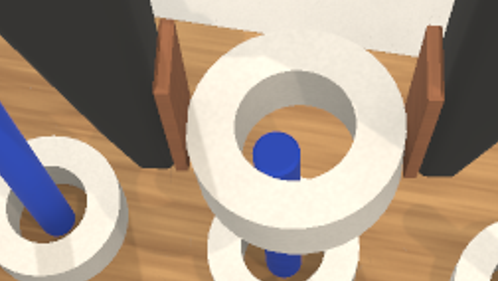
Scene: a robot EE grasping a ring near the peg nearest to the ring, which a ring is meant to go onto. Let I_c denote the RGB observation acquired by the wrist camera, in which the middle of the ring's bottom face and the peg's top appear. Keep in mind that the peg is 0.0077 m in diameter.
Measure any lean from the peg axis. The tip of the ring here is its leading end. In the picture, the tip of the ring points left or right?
right

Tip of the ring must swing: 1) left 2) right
1

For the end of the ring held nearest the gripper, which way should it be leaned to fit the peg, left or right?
right

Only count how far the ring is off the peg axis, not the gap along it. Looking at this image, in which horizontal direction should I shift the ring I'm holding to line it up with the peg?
To the left.

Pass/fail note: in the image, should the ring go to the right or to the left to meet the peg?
To the left

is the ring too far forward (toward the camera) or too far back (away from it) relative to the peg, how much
too far forward, 3 mm

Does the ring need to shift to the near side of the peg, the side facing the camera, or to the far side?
far

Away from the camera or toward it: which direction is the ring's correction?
Away from the camera.
